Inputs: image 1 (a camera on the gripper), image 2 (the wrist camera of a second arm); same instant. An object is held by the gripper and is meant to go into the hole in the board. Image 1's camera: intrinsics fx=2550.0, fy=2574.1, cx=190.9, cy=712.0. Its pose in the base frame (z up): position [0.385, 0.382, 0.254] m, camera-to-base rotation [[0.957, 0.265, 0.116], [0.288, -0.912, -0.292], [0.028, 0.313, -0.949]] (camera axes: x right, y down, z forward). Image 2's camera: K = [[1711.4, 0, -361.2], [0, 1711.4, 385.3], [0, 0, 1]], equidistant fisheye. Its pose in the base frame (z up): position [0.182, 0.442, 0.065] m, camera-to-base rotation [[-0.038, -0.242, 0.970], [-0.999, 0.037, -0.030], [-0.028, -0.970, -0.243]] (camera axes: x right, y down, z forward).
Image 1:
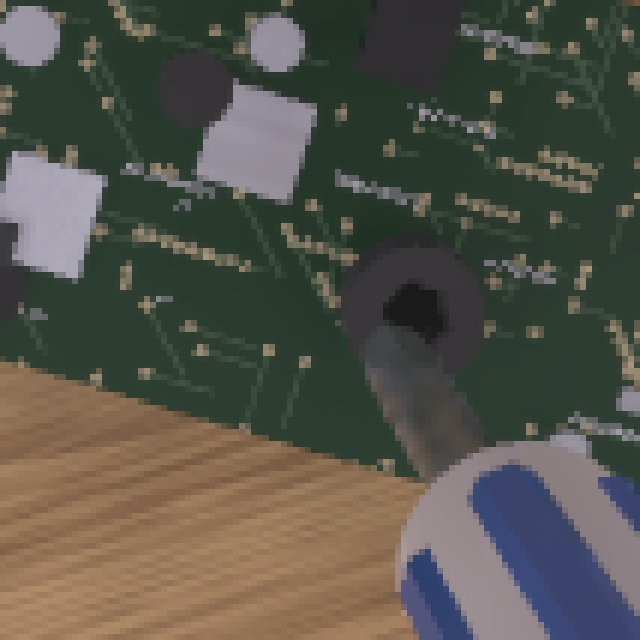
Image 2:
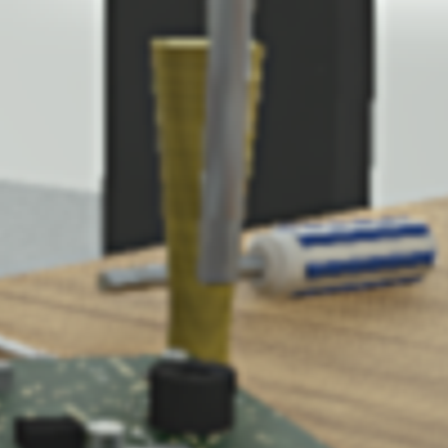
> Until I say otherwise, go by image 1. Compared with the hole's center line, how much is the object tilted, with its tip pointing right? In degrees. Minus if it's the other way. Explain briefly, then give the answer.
Tip at (392, 355)
50 mm back along its center line: (497, 526)
If it were straight, that would be at (460, 477)
The difference has a component of 39.5 px right
At about 13.24 px/mm, that's 39.5 / 13.24 = 3.0 mm
Its back end leans asin(3.0 / 50) = 3° that way, so its tip points left
Final answer: -3

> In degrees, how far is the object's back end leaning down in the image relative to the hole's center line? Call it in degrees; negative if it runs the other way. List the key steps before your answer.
Tip at (392, 355)
50 mm back along its center line: (497, 526)
If it were straight, that would be at (460, 477)
The difference has a component of 50.2 px down in the image
At about 13.08 px/mm, that's 50.2 / 13.08 = 3.8 mm
Its back end leans asin(3.8 / 50) = 4° that way, so its tip points up in the image
Final answer: 4

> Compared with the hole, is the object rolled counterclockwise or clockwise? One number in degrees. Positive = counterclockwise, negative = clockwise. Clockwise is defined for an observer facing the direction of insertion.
1
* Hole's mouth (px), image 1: (415, 317)
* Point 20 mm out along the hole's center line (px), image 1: (439, 354)
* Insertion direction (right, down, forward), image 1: [-0.03, -0.31, 0.95]
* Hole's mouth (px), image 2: (193, 369)
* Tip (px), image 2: (217, 283)
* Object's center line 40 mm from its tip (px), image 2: (230, 17)
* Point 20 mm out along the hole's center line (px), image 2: (198, 240)
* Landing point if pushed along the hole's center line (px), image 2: (213, 373)
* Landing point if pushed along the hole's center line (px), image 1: (377, 329)

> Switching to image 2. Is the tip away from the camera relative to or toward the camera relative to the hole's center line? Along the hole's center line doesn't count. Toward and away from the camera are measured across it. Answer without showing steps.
Toward
